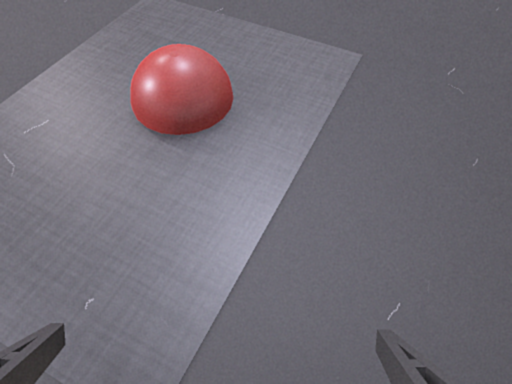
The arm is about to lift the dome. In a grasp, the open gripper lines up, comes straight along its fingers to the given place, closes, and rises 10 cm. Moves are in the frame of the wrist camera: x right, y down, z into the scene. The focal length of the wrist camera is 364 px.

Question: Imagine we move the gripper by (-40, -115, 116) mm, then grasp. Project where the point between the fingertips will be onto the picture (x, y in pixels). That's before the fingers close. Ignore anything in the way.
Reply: (175, 80)

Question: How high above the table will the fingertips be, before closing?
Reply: 24 mm

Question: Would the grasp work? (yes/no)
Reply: no

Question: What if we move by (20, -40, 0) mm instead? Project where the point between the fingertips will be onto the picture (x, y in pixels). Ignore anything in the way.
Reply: (286, 207)

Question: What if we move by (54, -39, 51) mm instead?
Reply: (351, 206)
